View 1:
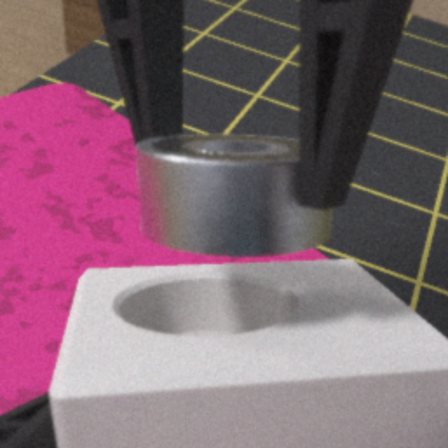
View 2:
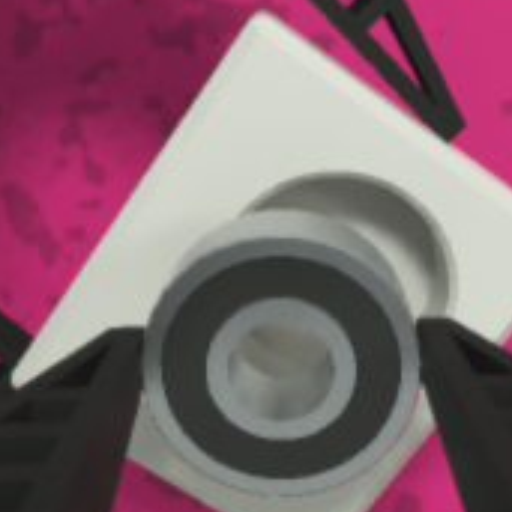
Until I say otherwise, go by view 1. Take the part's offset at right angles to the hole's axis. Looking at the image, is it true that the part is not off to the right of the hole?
No
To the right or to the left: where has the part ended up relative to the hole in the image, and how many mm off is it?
To the right, 5.1 mm
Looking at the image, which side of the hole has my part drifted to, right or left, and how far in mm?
Right, 5.1 mm
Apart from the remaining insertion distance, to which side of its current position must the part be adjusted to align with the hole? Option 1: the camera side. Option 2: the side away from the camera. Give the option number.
2
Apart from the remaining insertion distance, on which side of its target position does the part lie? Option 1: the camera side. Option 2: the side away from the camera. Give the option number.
1
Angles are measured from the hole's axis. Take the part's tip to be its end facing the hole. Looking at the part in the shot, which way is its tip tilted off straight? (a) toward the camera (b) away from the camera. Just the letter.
b
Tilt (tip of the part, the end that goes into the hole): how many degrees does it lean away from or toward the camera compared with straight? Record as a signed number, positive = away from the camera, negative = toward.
2°
